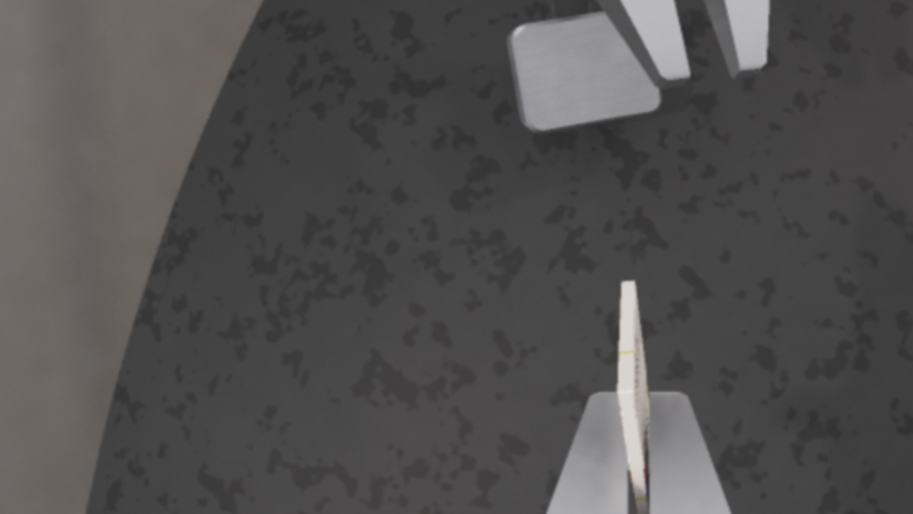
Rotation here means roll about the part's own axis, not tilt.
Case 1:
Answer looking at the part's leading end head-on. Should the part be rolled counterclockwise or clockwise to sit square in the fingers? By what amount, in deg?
Counterclockwise, 6 deg
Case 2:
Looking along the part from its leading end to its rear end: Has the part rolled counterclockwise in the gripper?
No
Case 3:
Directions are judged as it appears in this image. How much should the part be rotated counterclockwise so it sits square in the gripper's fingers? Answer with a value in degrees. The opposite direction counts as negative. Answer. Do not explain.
-6
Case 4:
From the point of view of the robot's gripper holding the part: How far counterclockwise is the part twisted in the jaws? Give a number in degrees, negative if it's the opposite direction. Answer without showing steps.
6
